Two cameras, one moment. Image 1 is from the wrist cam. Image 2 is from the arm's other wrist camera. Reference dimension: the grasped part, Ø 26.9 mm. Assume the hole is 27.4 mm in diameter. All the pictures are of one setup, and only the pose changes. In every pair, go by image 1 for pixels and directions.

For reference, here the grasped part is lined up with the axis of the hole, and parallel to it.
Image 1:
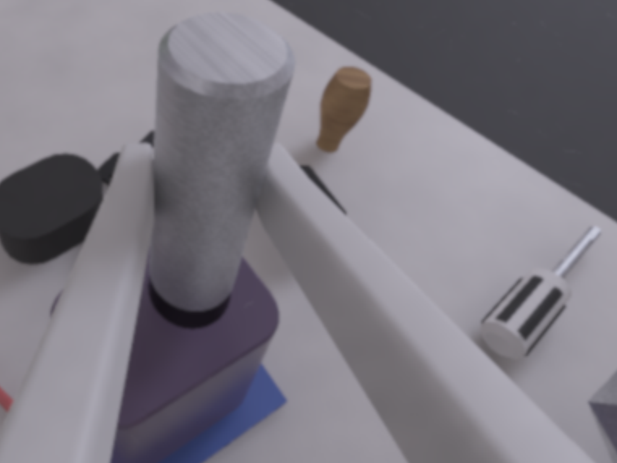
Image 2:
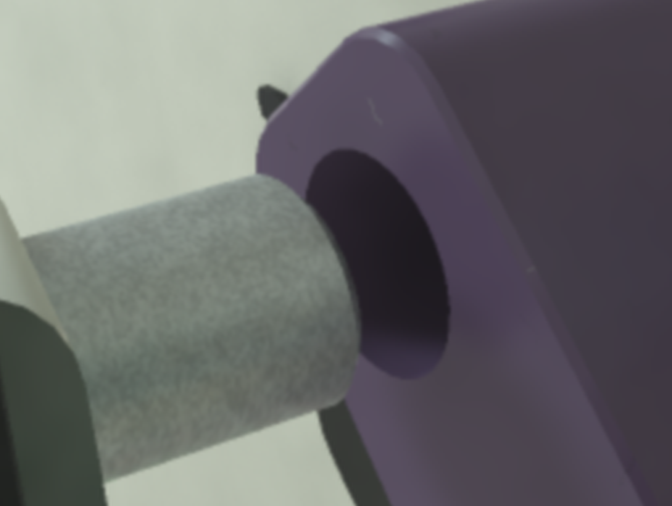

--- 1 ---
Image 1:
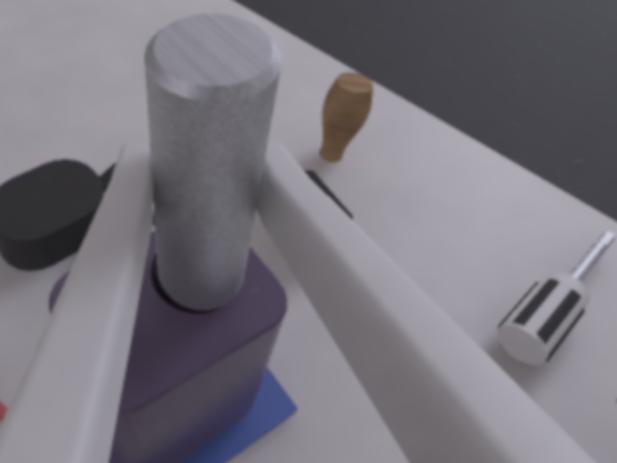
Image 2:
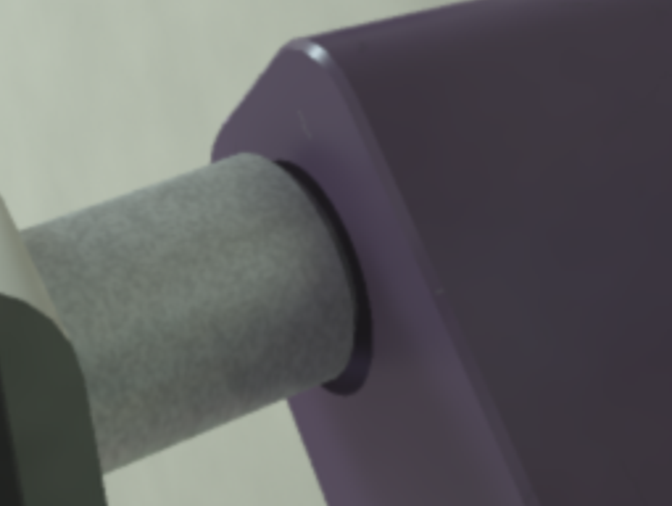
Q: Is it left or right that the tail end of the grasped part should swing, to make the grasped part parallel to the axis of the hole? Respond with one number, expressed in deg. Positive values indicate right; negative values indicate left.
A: 2
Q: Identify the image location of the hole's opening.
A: (193, 272)
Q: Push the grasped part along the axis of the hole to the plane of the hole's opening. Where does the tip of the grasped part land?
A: (200, 273)
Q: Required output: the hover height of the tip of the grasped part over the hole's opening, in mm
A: 1.5

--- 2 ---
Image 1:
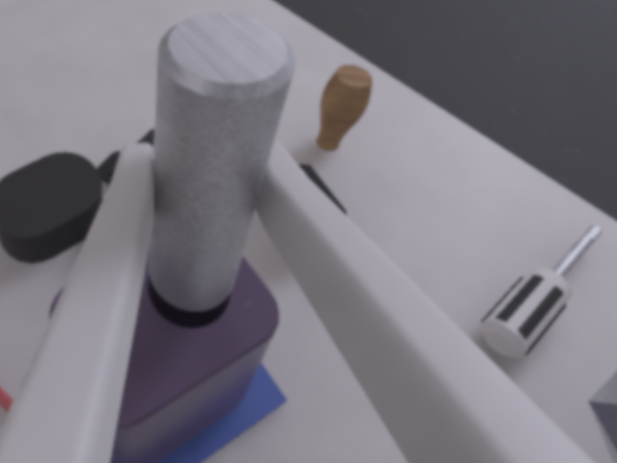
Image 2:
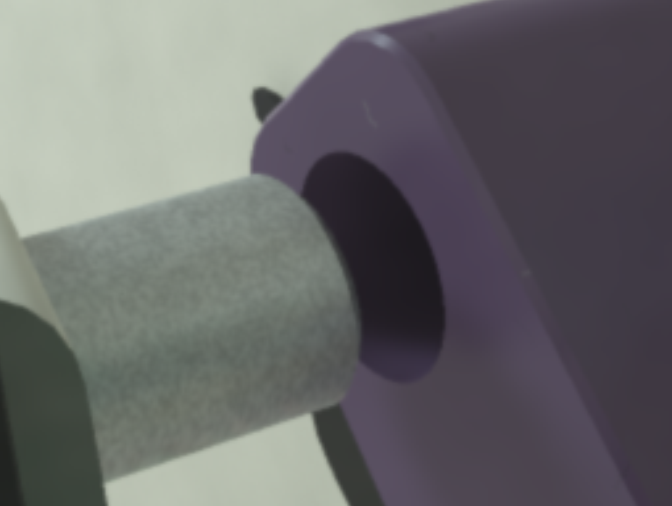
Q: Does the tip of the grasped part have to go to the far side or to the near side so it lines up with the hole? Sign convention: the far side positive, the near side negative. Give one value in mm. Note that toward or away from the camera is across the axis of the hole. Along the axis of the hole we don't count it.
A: -0.2
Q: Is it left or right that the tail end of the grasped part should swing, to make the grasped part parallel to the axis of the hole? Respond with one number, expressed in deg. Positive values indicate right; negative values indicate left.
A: 0
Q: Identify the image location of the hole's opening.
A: (188, 285)
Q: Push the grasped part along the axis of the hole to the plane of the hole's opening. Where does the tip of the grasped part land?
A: (189, 285)
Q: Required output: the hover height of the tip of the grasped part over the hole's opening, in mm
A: 9.3
